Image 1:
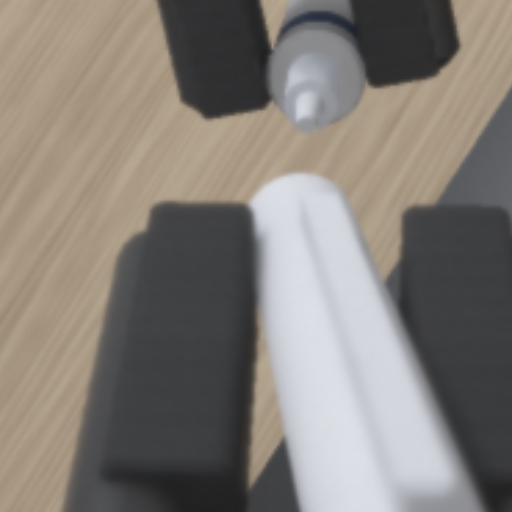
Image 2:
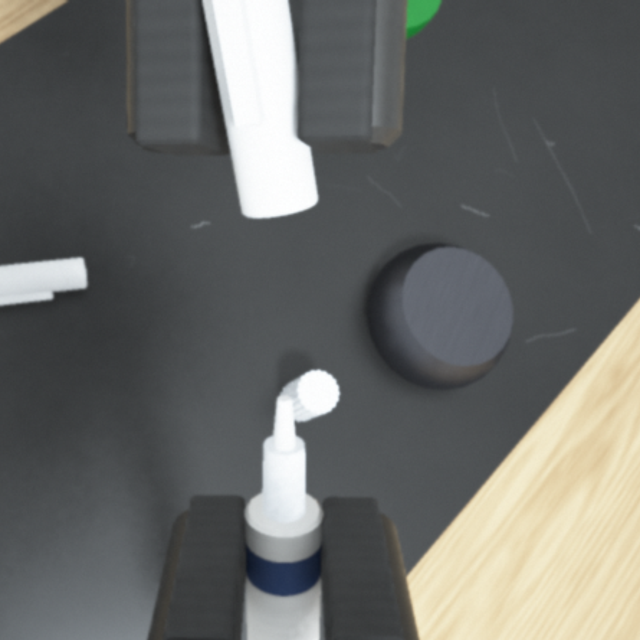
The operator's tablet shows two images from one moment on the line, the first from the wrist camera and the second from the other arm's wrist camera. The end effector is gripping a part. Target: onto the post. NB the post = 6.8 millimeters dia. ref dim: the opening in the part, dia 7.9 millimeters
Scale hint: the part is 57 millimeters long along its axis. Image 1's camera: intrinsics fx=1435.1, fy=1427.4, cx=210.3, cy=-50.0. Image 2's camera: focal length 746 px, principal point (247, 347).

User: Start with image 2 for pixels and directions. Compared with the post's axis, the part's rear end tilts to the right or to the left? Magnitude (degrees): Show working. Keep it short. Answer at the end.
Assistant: Leading end at (280, 208)
20 mm back along its center line: (253, 48)
If it were straight, that would be at (280, 46)
The difference has a component of 27.5 px to the left
At about 8.12 px/mm, that's 27.5 / 8.12 = 3.4 mm
Its rear end leans asin(3.4 / 20) = 10° that way, so its leading end points to the right
Answer: 10° left
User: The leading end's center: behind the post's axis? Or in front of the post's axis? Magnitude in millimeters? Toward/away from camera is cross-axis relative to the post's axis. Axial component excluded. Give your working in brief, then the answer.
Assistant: Image 2: leading end at (280, 208), post at (284, 398)
Image 1: leading end at (299, 225), post at (306, 125)
Let g be the gap along the axis, d the offset away from image 2's camera, and s the offset to the right in image 2
s ≈ -0.7 mm
In image 2 it looks 25.3 mm out along the axis: 0.88 g + 0.47 d = 25.3
In image 1 it looks 9.0 mm out along the axis: 0.29 g + 0.88 d + 0.38 s = 9.0
Solving: g = 28.1 mm, d = 1.3 mm
Answer: 1.3 mm behind
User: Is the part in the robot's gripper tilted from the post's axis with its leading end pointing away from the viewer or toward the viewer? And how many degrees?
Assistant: 3° toward
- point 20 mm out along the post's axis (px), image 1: (294, 184)
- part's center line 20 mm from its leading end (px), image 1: (328, 320)
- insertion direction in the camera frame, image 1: [0.12, -0.17, 0.98]
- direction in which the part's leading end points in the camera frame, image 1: [-0.05, -0.18, 0.98]
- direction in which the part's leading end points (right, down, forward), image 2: [0.18, 0.92, 0.35]
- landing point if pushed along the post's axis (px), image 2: (279, 394)
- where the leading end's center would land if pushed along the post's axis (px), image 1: (315, 134)
